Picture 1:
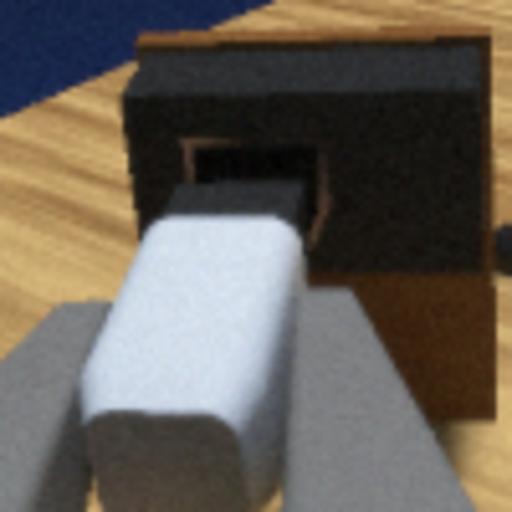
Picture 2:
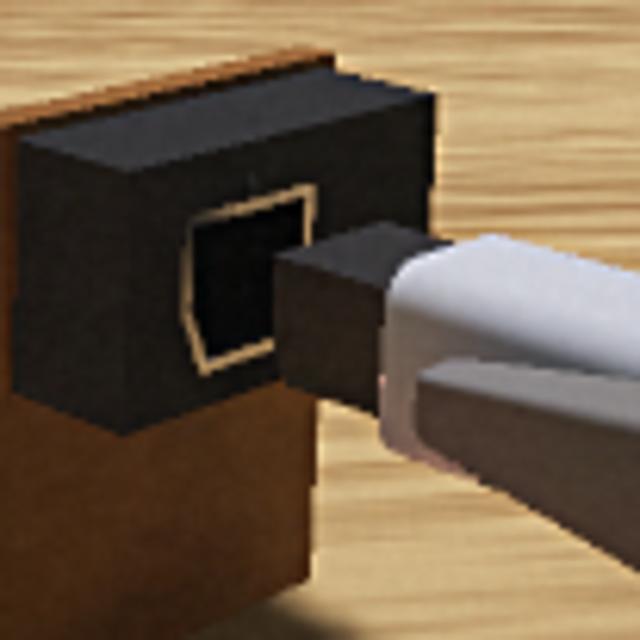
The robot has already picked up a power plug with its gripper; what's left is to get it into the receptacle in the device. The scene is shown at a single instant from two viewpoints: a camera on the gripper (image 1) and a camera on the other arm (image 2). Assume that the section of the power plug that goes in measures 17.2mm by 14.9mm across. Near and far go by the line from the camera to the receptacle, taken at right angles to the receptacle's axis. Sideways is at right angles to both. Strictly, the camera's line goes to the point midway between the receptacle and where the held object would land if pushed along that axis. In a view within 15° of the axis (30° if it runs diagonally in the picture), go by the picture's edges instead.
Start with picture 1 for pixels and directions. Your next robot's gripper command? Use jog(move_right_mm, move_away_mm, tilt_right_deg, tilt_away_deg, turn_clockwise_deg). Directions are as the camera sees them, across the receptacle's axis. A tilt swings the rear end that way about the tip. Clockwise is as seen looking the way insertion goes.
jog(0.1, 0.0, 0, 0, 0)
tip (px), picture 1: (246, 231)
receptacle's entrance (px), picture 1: (258, 195)
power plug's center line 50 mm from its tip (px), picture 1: (173, 455)
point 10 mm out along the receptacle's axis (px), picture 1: (247, 228)
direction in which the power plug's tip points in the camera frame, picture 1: [0.01, -0.39, 0.92]
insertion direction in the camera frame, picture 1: [0.01, -0.38, 0.92]
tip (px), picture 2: (325, 305)
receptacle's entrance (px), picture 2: (248, 280)
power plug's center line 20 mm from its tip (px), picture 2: (482, 355)
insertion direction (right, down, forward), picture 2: [-0.69, -0.20, 0.70]
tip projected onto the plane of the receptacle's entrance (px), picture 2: (247, 280)
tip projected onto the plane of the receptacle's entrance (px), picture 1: (257, 195)
